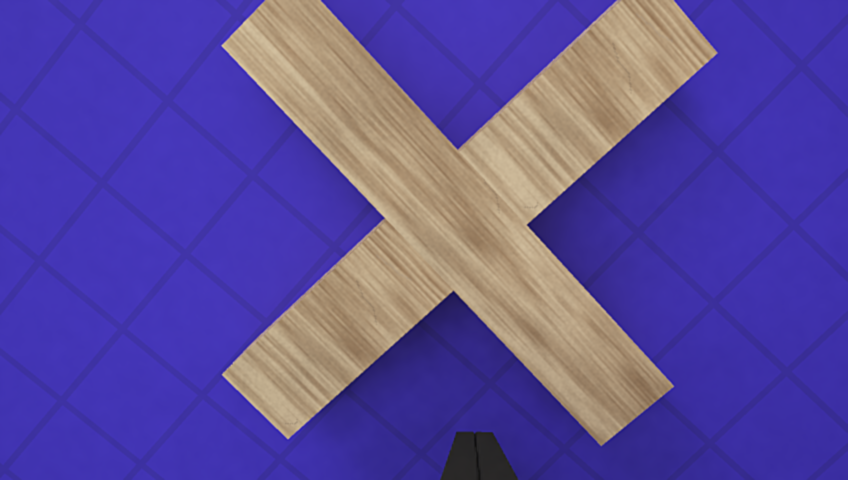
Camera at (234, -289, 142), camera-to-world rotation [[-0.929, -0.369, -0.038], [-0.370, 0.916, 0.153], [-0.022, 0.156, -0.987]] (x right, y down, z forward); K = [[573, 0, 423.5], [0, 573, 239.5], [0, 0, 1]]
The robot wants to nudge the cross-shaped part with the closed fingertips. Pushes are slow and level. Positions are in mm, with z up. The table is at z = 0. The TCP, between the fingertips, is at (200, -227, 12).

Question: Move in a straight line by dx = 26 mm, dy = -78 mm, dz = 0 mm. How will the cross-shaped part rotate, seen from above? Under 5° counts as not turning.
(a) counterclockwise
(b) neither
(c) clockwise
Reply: a
